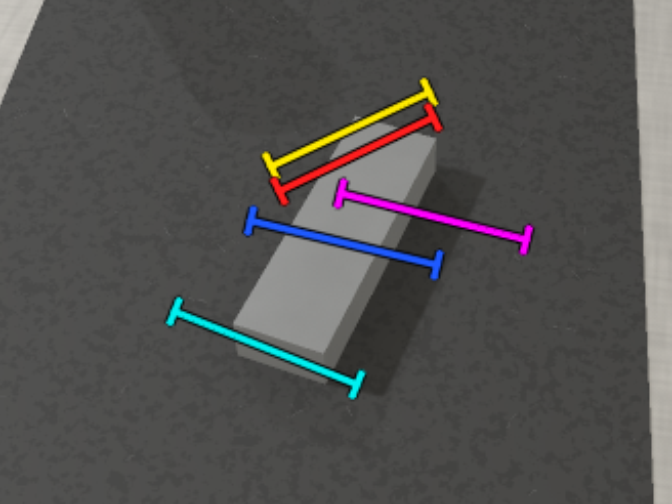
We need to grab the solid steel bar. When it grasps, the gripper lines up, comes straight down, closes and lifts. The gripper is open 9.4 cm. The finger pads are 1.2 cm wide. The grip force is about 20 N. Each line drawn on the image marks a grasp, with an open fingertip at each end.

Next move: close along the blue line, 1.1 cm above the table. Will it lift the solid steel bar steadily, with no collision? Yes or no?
Yes
